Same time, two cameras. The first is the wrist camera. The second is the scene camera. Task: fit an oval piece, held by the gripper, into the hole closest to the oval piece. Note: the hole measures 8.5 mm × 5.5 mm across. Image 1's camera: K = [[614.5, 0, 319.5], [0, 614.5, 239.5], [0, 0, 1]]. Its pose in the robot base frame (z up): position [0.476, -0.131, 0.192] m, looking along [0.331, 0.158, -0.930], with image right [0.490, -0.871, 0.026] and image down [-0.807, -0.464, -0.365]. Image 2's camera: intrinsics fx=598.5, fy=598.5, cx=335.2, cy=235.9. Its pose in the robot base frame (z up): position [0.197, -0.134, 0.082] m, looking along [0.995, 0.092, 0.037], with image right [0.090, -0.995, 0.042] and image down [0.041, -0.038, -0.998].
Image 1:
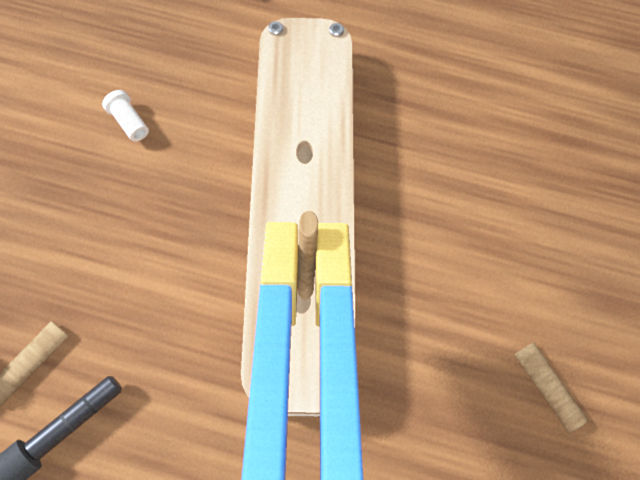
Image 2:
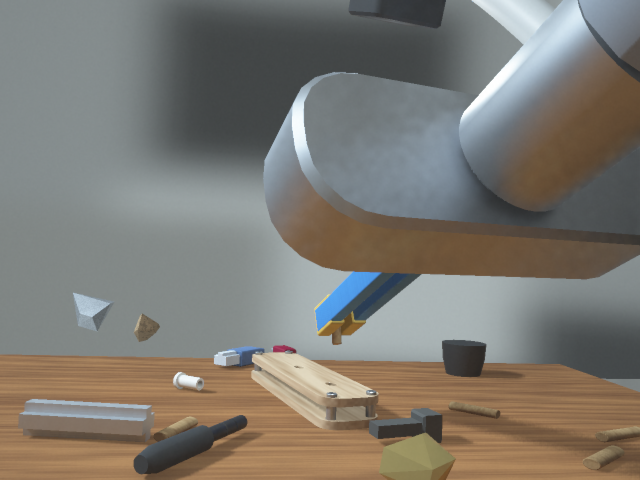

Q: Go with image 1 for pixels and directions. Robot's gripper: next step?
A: Tilt the oval piece's back end 16° toward the camera, pivoting on its bottom. Shift the oval piece 0.9 mm left and 3.1 mm away from the camera. Then slide it straight in.
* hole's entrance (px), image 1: (302, 299)
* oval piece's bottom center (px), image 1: (305, 288)
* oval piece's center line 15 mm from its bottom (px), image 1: (307, 254)
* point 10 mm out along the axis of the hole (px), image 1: (302, 289)
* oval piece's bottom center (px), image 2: (337, 344)
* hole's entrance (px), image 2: (331, 383)
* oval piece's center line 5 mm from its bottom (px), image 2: (336, 334)
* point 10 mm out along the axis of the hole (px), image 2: (332, 365)
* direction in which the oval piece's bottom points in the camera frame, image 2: [0.05, 0.96, -0.29]
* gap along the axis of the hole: 21.6 mm
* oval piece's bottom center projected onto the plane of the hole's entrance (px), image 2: (335, 385)
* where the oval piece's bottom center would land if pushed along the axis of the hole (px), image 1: (305, 309)
